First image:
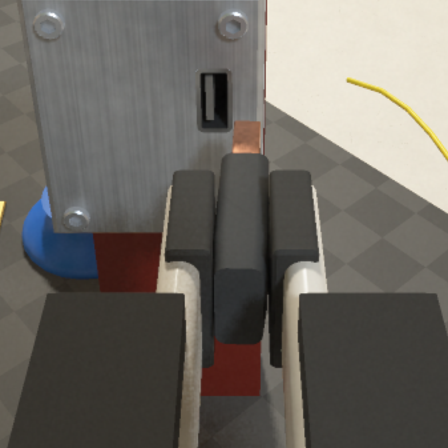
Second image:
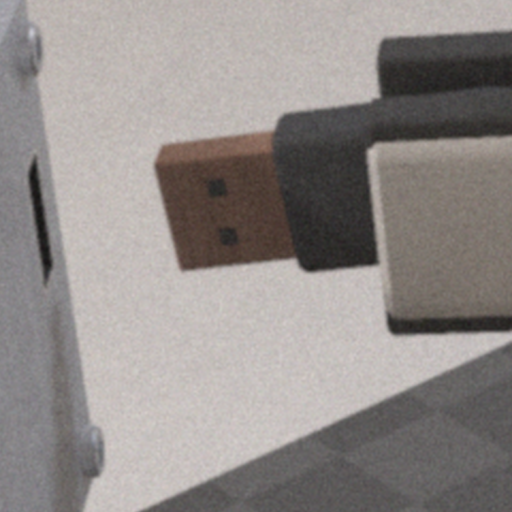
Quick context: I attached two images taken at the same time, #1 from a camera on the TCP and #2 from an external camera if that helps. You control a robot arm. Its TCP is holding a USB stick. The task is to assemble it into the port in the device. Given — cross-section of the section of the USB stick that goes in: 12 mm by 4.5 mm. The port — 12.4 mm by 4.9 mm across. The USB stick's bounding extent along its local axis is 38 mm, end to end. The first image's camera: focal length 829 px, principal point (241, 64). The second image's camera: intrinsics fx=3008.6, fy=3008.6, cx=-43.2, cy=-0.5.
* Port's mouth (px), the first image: (214, 101)
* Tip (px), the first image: (247, 150)
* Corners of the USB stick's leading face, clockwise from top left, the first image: (234, 119), (260, 120), (259, 179), (234, 179)
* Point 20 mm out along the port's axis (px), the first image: (210, 171)
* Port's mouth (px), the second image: (39, 220)
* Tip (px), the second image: (169, 208)
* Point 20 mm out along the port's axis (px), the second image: (245, 211)
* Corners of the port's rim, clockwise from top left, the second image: (35, 151), (53, 265), (44, 290), (26, 174)
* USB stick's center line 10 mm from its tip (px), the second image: (269, 196)
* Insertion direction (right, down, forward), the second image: [-0.97, 0.06, 0.24]
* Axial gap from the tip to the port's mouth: 12 mm
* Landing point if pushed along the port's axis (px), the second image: (53, 213)
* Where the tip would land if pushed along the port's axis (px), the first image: (246, 111)
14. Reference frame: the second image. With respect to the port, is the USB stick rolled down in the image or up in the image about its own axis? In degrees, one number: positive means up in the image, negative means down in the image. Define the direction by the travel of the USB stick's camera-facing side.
0
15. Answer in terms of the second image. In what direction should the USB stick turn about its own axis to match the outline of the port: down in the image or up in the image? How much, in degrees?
0 deg
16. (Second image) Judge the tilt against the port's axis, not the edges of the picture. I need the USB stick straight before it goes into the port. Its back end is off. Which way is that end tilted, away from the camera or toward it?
Toward the camera.
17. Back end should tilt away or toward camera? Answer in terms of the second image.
away
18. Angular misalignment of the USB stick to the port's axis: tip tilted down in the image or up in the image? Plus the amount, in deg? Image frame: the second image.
4 deg down
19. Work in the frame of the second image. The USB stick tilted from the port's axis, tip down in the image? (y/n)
Yes
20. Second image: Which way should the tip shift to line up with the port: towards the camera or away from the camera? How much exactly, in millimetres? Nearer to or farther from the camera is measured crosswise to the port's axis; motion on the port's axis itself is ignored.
6 mm towards
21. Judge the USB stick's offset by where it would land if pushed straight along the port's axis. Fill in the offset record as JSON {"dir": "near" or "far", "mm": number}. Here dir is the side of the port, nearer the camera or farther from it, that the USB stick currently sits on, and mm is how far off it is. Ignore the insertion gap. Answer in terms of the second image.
{"dir": "far", "mm": 6}
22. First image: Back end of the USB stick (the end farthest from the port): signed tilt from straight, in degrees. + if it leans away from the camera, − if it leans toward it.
-6°
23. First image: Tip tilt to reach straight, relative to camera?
6° toward the camera.
